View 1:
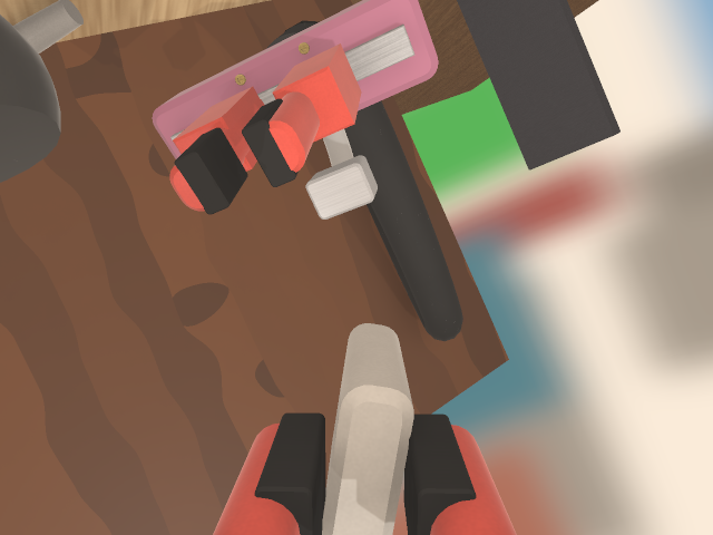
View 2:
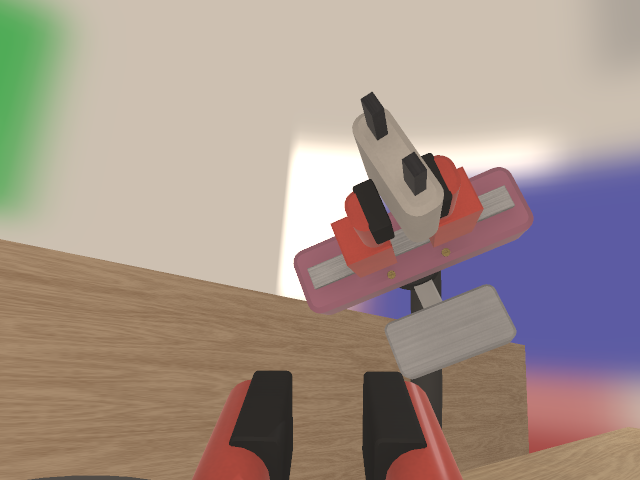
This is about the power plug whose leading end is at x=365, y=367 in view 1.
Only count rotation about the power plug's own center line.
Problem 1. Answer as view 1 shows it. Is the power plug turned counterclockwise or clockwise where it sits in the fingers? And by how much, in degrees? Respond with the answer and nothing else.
clockwise, 9 degrees
